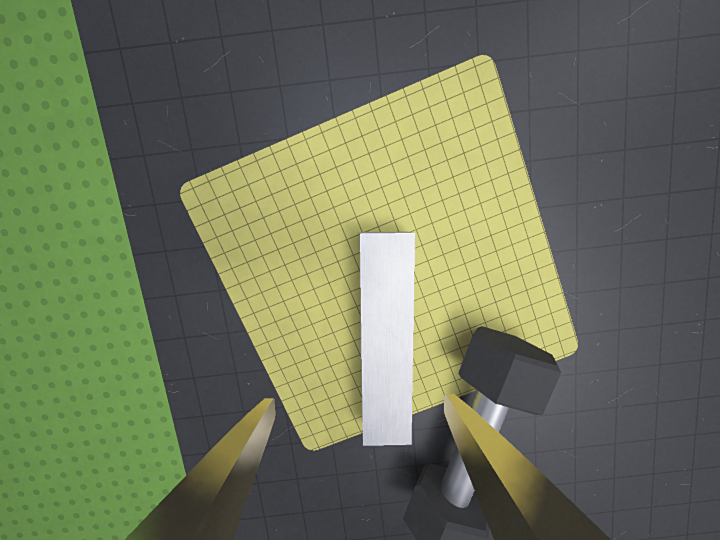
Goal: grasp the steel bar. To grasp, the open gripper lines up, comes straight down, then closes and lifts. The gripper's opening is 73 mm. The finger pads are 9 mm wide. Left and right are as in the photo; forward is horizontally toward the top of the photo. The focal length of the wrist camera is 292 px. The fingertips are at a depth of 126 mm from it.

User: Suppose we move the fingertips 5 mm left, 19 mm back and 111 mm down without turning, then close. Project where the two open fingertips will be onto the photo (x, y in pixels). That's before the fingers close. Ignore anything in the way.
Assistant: [306, 343] and [396, 341]

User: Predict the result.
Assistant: A finger hits the steel bar on the way in.
